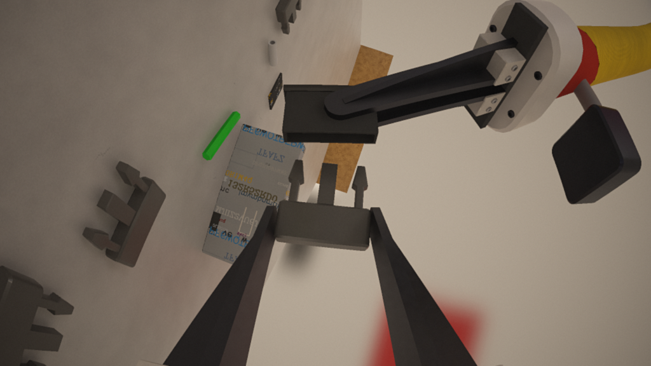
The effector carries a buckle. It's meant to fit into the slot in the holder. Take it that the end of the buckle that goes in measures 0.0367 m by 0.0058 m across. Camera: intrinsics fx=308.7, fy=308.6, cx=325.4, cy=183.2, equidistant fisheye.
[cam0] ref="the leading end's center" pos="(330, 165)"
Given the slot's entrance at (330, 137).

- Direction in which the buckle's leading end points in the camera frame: [0.11, -0.89, 0.44]
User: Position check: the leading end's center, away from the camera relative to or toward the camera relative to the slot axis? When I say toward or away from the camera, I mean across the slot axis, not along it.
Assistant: Away
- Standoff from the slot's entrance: 2 mm
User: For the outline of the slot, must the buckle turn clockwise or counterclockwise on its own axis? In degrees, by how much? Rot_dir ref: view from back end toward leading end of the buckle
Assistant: 0.0°
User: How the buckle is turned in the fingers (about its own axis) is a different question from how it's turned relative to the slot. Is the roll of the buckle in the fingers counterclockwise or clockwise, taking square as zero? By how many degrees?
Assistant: 0.0°
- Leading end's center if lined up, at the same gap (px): (330, 141)
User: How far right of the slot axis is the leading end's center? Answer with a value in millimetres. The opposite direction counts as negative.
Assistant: 0
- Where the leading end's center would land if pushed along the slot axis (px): (330, 162)
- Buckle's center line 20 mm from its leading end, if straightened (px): (329, 204)
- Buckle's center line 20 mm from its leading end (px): (325, 204)
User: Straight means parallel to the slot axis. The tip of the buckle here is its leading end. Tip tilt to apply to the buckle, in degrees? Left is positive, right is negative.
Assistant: +5.5°
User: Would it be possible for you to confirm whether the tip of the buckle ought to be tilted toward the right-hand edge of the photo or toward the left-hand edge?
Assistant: It ought to be tilted toward the left-hand edge.
